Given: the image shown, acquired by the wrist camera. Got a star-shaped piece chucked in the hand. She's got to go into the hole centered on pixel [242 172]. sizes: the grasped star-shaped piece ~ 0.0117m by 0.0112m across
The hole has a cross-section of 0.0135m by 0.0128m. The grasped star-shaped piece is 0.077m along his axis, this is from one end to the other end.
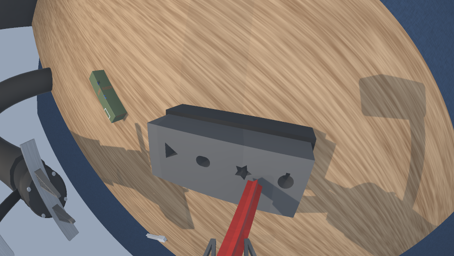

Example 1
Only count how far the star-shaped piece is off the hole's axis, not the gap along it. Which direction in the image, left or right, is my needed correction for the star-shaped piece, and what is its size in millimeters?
Left, 11.6 mm
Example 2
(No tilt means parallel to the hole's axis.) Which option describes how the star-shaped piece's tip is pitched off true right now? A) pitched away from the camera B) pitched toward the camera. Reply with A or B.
B
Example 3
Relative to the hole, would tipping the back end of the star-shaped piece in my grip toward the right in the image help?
No
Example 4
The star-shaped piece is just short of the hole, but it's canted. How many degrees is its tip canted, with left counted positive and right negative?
+2°
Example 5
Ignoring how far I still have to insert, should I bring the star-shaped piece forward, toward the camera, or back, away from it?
I should bring it forward.
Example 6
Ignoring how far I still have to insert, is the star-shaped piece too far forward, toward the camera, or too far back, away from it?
It's too far back.
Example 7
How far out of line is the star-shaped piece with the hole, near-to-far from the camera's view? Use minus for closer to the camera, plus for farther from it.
+3.2 mm
